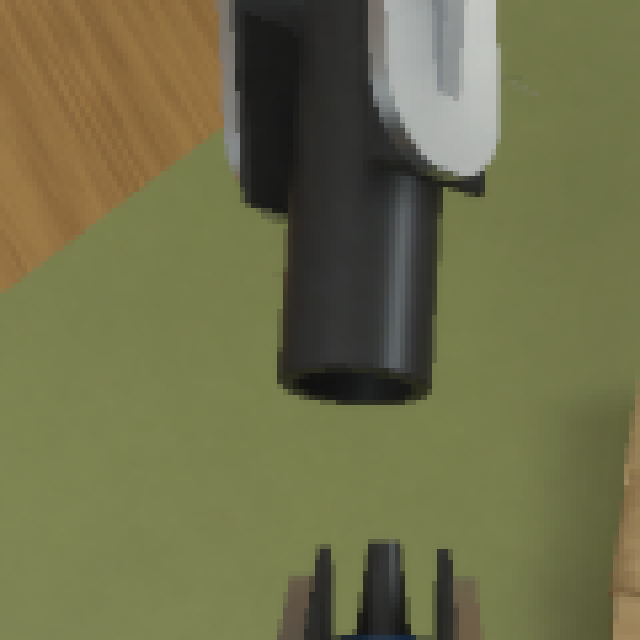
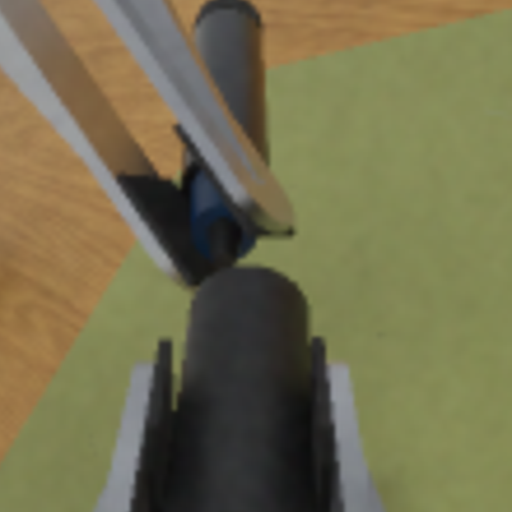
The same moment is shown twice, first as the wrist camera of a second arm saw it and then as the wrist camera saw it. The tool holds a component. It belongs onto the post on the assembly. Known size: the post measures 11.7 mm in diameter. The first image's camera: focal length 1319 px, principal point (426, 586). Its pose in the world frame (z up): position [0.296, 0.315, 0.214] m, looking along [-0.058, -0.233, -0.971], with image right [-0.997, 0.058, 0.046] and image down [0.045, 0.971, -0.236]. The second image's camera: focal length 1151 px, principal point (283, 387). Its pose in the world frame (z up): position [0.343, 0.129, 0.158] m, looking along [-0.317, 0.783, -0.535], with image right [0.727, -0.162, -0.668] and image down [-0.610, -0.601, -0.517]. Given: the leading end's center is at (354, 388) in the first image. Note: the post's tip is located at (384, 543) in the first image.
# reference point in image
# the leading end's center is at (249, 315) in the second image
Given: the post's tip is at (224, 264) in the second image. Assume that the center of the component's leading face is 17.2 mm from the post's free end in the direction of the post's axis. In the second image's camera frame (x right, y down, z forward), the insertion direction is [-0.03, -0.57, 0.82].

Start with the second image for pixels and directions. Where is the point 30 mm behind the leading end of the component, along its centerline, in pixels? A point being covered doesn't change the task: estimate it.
(242, 450)
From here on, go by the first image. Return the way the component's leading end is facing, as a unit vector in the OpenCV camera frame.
[-0.05, 0.99, -0.11]
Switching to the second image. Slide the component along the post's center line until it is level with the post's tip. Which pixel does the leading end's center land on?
(248, 257)
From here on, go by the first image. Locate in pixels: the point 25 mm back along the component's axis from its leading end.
(367, 165)
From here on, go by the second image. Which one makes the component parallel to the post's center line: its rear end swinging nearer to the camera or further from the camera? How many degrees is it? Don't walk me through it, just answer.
Nearer, 1°
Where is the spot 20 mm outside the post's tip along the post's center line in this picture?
(222, 333)
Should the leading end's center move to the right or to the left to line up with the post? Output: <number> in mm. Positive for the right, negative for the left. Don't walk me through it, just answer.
-3.7
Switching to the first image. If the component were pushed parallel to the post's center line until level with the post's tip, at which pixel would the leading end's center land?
(351, 545)
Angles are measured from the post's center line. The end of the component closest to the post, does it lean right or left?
It leans left.
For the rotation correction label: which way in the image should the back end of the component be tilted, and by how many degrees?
Left, 2°
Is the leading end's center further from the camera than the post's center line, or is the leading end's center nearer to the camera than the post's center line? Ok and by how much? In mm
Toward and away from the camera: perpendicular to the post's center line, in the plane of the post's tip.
Further, 1.7 mm
